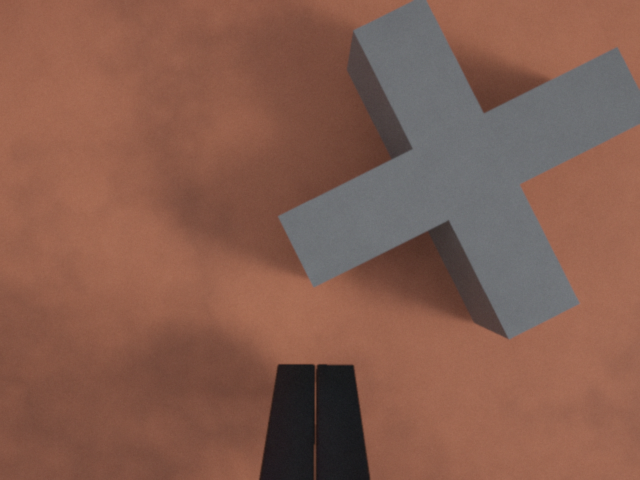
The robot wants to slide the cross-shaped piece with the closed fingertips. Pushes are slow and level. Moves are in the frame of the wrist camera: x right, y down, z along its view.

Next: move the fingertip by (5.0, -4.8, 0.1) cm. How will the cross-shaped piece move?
It slides, and turns counterclockwise by about 35° (seen from above).
